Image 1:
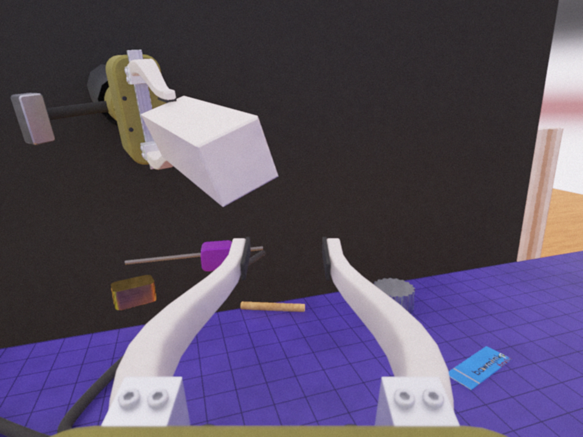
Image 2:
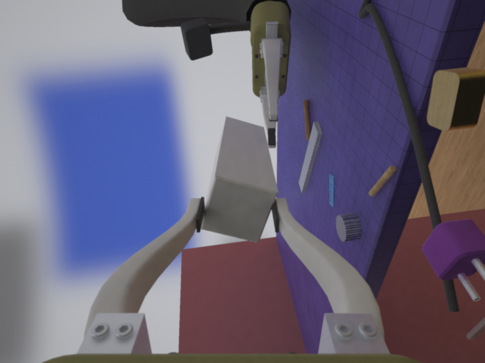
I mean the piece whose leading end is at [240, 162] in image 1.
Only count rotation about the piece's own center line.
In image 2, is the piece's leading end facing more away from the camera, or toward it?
Away
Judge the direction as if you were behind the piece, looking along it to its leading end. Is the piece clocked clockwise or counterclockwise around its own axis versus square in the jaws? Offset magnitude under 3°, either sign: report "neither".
Clockwise
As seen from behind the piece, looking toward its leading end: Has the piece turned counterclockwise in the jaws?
No
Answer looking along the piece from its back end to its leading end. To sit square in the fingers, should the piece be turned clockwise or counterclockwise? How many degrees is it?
Counterclockwise, 16°
